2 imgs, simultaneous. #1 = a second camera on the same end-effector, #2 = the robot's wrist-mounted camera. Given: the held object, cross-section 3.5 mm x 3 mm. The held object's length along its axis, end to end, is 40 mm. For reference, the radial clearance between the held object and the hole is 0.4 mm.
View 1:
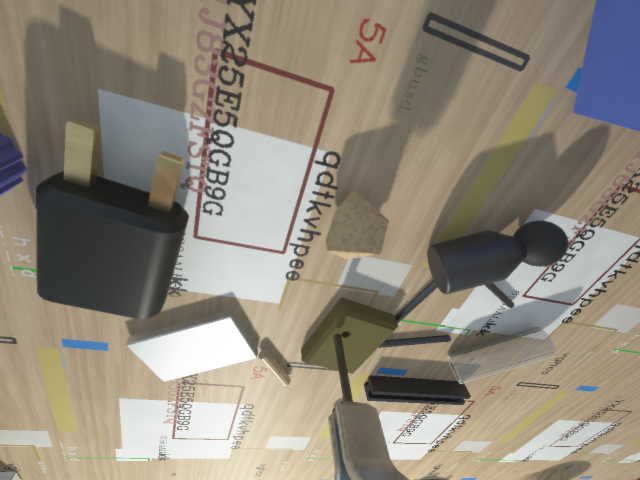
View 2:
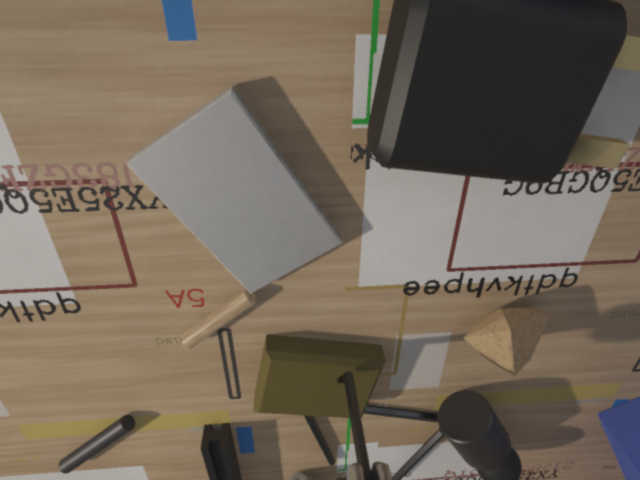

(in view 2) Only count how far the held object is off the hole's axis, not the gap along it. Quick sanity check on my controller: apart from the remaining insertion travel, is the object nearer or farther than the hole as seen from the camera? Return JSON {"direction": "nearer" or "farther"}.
{"direction": "nearer"}

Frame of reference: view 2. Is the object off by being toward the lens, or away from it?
Toward the lens, 5.0 mm.

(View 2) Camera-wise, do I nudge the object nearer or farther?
farther

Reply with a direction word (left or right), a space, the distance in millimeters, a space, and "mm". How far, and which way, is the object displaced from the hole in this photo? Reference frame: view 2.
right 1.8 mm

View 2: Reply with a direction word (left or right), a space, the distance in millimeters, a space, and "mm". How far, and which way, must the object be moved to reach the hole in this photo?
left 1.8 mm

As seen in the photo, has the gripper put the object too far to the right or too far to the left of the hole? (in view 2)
It has put it too far to the right.
